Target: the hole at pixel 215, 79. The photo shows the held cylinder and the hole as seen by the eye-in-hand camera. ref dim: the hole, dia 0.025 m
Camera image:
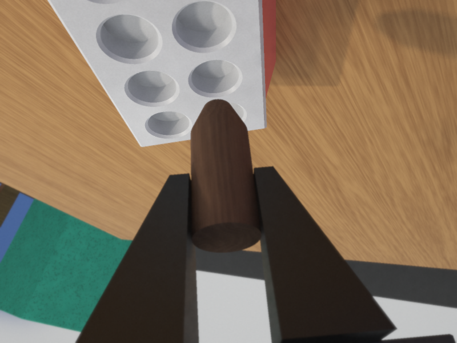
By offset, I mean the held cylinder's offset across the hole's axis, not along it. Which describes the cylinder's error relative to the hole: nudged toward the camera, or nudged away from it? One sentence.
It's nudged toward the camera.
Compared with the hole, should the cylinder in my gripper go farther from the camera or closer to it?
It should go farther from the camera.
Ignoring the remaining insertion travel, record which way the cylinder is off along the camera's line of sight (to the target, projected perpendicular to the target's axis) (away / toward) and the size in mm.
Toward, 16 mm
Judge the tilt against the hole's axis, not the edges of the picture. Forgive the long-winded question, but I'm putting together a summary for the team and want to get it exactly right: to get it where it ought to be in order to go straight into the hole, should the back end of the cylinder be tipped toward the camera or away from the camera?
Away
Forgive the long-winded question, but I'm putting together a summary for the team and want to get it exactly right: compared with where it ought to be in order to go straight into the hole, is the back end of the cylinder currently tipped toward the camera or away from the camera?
Toward
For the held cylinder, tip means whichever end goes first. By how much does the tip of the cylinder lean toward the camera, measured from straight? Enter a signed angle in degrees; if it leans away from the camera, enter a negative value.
-8°
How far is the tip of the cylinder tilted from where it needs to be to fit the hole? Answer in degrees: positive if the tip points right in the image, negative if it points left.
+2°
